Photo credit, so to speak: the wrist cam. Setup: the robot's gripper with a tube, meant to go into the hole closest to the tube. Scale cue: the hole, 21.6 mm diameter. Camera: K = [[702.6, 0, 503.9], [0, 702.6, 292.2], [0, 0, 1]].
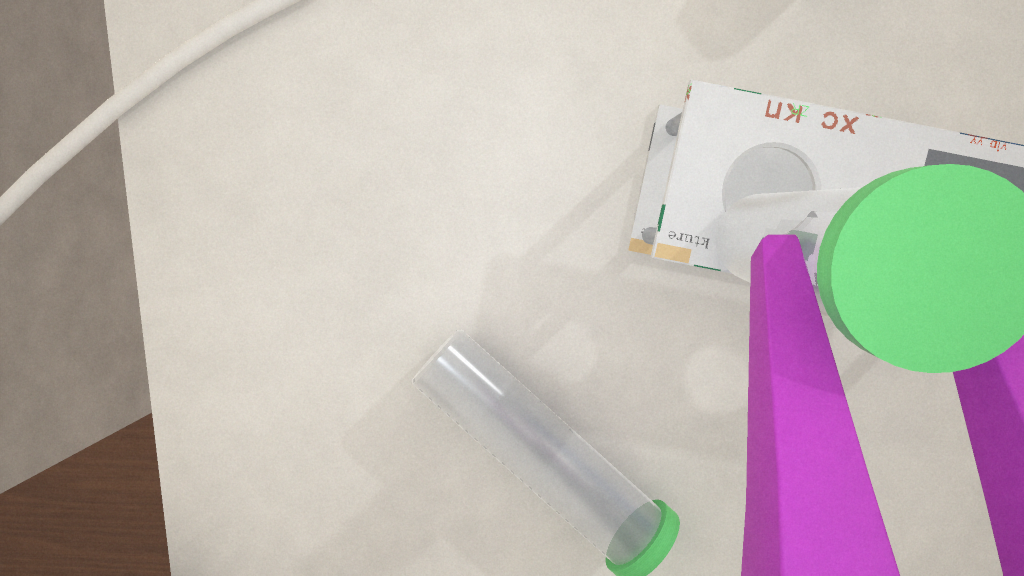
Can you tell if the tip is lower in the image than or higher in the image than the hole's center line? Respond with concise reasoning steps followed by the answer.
Tip at (759, 238), hole at (771, 192)
Gap along the axis ≈ 1.2 mm
Pushed straight in, it lands at (758, 238)
Its miss has a component of 45.5 px down in the image
Scale that way ≈ 4.22 px/mm
Offset = 45.5 / 4.22 = 10.8 mm
Final answer: Lower

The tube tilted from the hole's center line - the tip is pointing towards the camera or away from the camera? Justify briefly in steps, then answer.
Tip at (759, 238)
50 mm back along its center line: (836, 251)
If it were straight, that would be at (862, 247)
The difference has a component of 24.8 px towards the camera
At about 6.04 px/mm, that's 24.8 / 6.04 = 4.1 mm
Its rear end leans asin(4.1 / 50) = 5° that way, so its tip points away from the camera
Final answer: Away

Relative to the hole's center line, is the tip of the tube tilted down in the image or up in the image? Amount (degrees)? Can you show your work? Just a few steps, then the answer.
Tip at (759, 238)
50 mm back along its center line: (836, 251)
If it were straight, that would be at (862, 247)
The difference has a component of 4.4 px down in the image
At about 6.0 px/mm, that's 4.4 / 6.0 = 0.7 mm
Its rear end leans asin(0.7 / 50) = 1° that way, so its tip points up in the image
Final answer: Up, 1°

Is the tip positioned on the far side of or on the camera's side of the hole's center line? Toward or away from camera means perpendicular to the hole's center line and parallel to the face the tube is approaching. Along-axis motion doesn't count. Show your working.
Tip at (759, 238), hole at (771, 192)
Gap along the axis ≈ 1.2 mm
Pushed straight in, it lands at (758, 238)
Its miss has a component of 12.0 px towards the camera
Scale that way ≈ 4.23 px/mm
Offset = 12.0 / 4.23 = 2.8 mm
Final answer: Camera's side
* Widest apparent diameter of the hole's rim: 93 px
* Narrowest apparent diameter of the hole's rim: 89 px
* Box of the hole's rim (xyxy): [726, 146, 817, 237]
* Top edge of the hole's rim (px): (773, 146)
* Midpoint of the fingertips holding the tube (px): (860, 242)
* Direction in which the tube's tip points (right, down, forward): [0.10, -0.12, 0.99]
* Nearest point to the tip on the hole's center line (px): (773, 192)
